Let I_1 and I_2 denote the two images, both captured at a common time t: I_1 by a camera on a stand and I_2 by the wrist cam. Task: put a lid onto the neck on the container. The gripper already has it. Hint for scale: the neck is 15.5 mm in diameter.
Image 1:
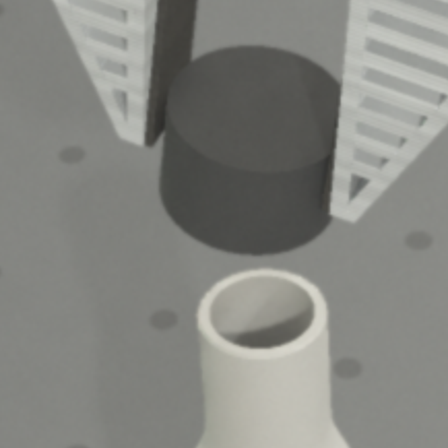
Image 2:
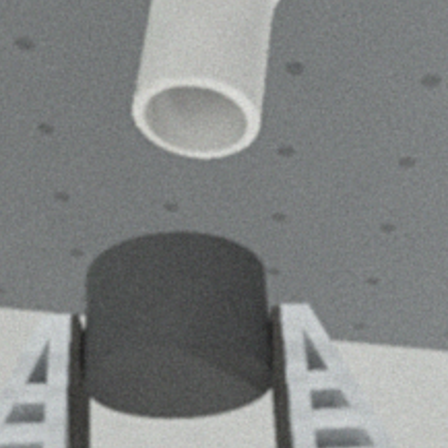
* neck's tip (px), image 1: [262, 311]
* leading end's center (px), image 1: [248, 192]
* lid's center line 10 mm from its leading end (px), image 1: [256, 129]
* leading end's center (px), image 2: [176, 277]
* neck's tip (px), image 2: [195, 120]
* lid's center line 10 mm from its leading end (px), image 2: [178, 357]
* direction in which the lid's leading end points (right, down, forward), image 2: [-0.06, -0.90, 0.43]
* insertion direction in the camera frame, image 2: [0.10, -0.89, 0.44]
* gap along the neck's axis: 20.8 mm
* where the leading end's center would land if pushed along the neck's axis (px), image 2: [197, 131]
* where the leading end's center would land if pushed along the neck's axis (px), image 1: [256, 323]

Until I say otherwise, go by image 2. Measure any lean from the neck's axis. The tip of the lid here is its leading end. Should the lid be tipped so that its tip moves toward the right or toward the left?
Its tip should move toward the right.

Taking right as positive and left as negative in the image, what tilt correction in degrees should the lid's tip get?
8.9°

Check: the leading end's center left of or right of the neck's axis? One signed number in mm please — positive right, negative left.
0.4

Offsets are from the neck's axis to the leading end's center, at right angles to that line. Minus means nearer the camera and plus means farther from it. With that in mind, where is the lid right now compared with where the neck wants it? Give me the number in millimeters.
+2.1 mm
